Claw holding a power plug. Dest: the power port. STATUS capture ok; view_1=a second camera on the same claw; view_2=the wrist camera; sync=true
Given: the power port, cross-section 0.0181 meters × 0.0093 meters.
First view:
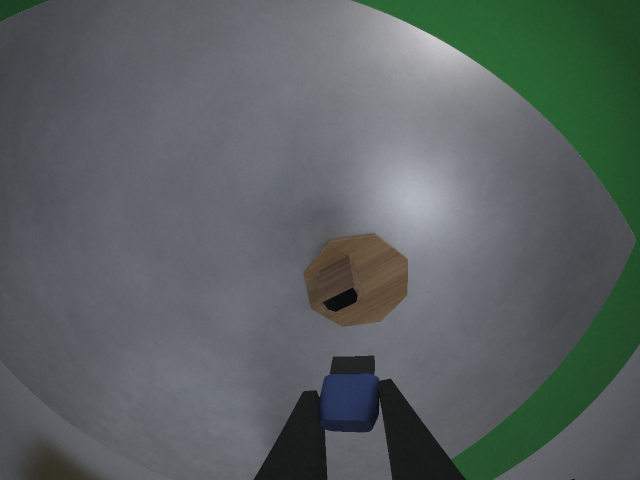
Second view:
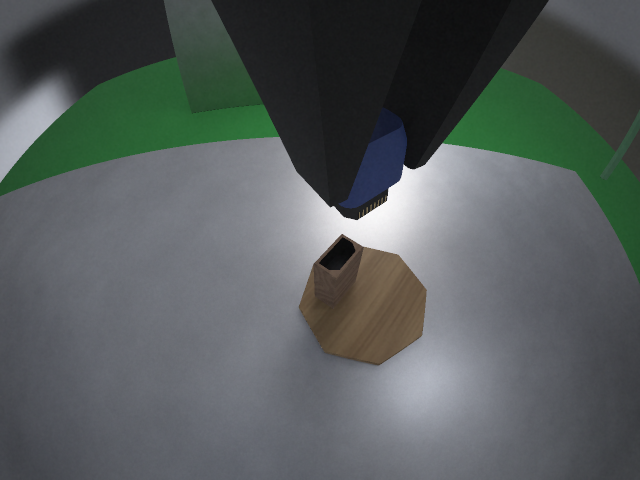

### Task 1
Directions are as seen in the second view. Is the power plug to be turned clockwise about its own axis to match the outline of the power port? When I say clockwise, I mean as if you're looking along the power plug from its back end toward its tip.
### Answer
No
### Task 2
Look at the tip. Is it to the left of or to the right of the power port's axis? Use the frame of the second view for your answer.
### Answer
Right
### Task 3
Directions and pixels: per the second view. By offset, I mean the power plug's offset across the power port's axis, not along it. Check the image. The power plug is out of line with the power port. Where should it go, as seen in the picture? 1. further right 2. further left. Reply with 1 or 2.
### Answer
2
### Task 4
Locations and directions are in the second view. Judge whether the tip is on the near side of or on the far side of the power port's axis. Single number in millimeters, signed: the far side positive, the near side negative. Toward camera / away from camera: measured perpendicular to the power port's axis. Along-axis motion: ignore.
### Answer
-3.3
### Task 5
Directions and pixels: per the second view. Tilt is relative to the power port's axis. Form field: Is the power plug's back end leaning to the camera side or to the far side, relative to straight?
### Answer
The back end leans 9° to the camera side.
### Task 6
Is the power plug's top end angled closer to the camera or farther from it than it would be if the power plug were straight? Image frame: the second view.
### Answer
It's angled closer to the camera.
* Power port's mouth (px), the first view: (341, 301)
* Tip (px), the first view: (354, 362)
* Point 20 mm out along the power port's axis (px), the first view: (344, 325)
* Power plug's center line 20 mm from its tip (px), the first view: (349, 401)
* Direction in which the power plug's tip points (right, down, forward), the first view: [0.18, -0.47, 0.87]
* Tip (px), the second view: (364, 202)
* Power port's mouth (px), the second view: (339, 254)
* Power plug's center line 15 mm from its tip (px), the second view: (364, 170)
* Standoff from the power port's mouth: 37.8 mm
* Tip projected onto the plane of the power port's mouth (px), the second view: (352, 263)
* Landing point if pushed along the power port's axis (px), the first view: (348, 310)
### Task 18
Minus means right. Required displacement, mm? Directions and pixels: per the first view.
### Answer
2.8 mm
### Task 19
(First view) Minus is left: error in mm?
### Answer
2.8 mm
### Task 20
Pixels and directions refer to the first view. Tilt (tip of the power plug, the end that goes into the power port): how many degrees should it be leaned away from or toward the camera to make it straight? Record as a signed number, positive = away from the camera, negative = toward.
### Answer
4°
